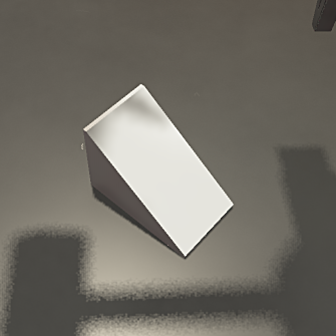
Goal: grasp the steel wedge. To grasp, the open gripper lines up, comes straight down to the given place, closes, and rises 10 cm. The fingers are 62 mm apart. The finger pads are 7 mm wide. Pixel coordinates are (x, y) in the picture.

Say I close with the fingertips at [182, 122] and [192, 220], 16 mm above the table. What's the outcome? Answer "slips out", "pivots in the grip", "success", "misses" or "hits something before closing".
slips out
